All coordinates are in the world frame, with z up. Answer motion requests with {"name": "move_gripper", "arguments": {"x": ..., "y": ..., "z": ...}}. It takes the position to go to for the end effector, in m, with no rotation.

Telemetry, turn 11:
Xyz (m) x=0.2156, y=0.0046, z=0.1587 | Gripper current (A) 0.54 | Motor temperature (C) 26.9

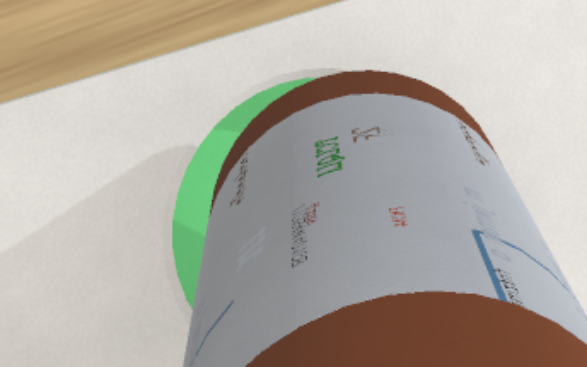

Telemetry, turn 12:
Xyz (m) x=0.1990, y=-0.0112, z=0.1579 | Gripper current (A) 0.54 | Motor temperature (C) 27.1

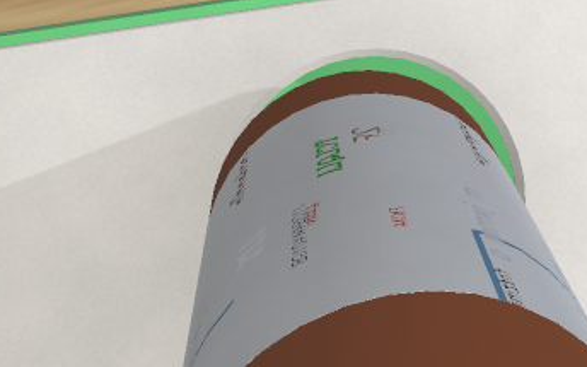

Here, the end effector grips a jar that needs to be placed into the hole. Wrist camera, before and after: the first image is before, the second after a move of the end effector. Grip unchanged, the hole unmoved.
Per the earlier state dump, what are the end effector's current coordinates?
x=0.1990, y=-0.0112, z=0.1579
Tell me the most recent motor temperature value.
27.1 C
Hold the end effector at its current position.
{"name": "move_gripper", "arguments": {"x": 0.1990, "y": -0.0112, "z": 0.1579}}
